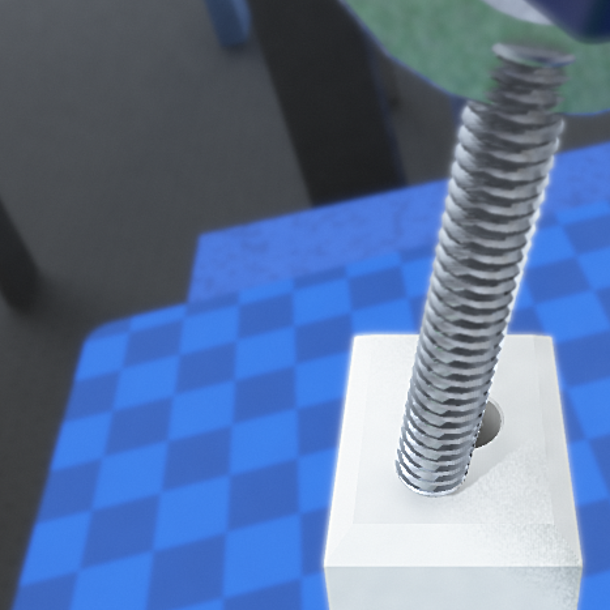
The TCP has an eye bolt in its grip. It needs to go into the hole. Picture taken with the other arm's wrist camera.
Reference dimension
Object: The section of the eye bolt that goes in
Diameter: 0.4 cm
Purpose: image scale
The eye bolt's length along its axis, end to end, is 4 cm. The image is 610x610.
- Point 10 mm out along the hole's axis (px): (464, 282)
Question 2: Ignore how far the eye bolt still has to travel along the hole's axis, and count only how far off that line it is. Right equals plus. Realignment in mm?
1.8 mm
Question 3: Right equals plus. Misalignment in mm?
-1.8 mm
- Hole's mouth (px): (463, 418)
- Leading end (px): (430, 467)
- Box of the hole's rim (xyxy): [425, 391, 501, 447]
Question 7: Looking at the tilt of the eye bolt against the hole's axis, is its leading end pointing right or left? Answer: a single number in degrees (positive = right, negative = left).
-9
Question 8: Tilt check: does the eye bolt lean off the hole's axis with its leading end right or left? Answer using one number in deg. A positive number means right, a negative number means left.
-9
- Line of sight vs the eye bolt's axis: 37 deg
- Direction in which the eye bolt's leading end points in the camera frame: [-0.16, 0.78, 0.61]
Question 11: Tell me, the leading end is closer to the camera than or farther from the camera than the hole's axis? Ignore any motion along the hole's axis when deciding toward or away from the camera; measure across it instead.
Closer
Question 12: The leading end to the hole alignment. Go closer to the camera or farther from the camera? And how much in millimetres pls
4.3 mm farther
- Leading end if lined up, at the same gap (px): (463, 408)
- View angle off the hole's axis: 43 deg
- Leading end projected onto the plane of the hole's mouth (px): (431, 478)
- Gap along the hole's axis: 0.8 mm
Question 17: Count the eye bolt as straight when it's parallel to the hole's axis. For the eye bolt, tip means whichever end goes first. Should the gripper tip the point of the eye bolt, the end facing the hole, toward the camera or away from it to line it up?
Toward the camera
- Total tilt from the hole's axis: 10 deg
